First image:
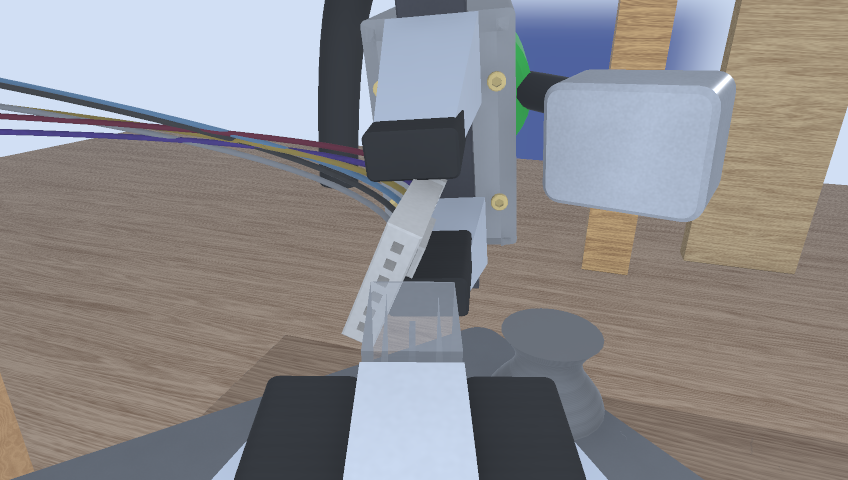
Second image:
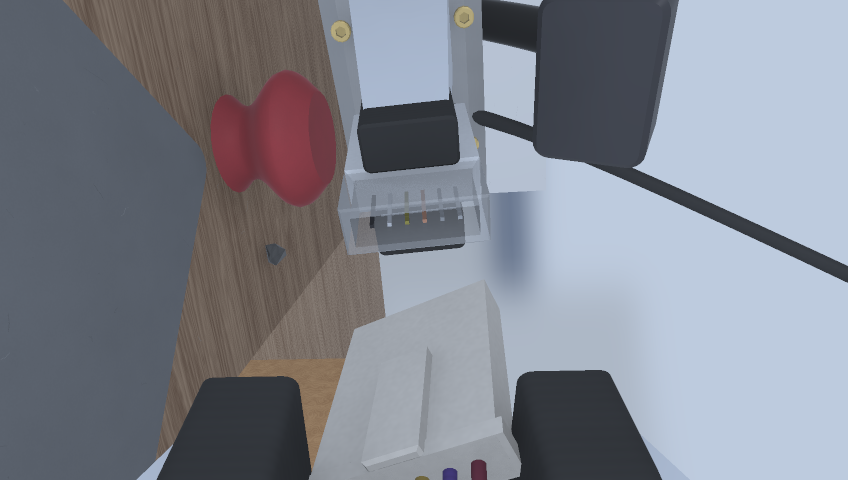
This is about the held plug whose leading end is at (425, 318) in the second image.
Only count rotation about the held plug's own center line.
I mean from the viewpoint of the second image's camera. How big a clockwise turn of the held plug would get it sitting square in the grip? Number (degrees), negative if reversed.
27

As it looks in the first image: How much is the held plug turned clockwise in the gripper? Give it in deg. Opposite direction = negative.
27
